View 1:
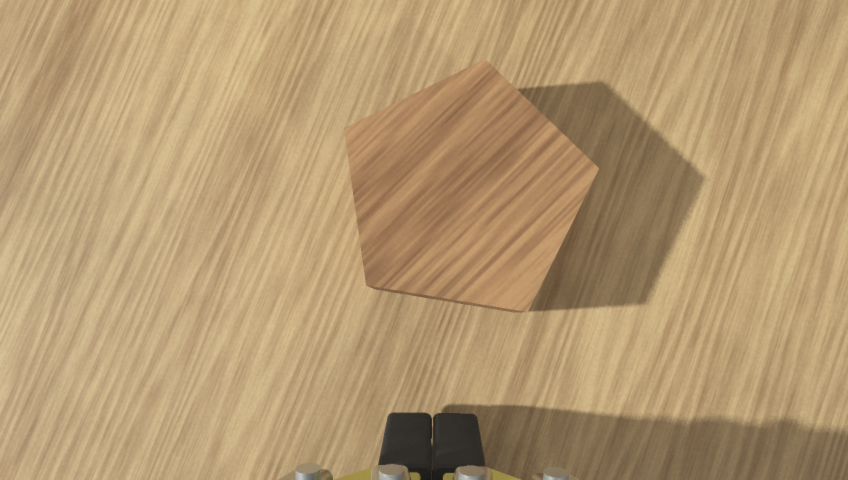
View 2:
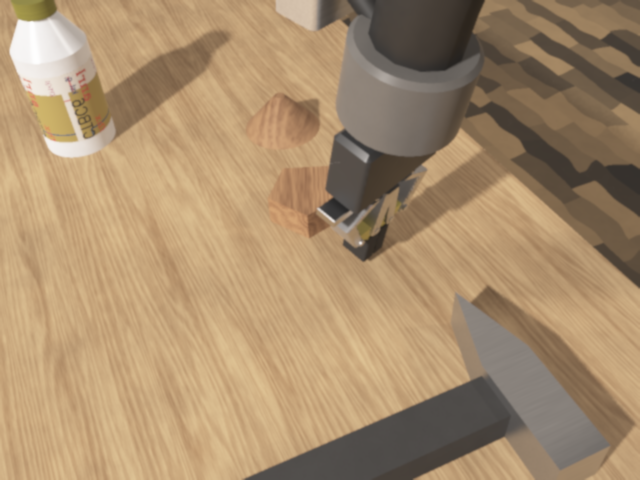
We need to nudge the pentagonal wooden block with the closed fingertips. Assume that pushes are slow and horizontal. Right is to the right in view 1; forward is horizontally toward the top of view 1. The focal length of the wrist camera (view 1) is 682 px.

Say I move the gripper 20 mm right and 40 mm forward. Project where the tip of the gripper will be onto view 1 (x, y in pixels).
(514, 281)

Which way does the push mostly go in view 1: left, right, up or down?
up

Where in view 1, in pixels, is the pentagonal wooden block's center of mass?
(462, 198)

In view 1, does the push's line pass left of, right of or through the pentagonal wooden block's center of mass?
Right of it

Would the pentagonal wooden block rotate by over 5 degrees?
Yes.
